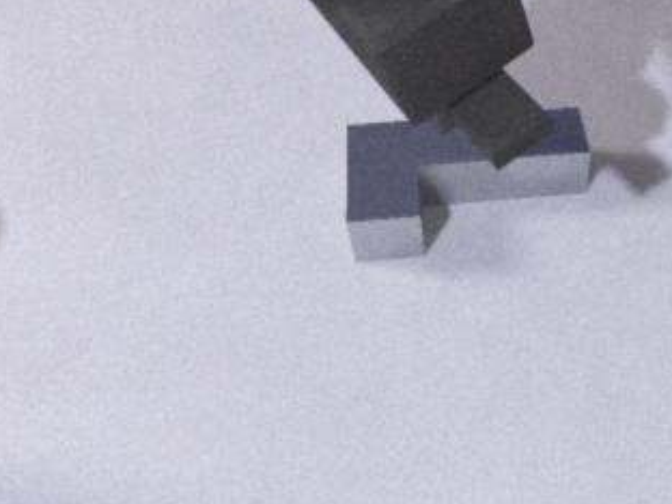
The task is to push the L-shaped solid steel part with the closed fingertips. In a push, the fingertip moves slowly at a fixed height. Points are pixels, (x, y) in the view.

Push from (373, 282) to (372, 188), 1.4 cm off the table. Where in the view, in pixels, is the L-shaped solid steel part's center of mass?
(451, 170)

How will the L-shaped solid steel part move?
It slides, and turns clockwise by about 25° (seen from above).
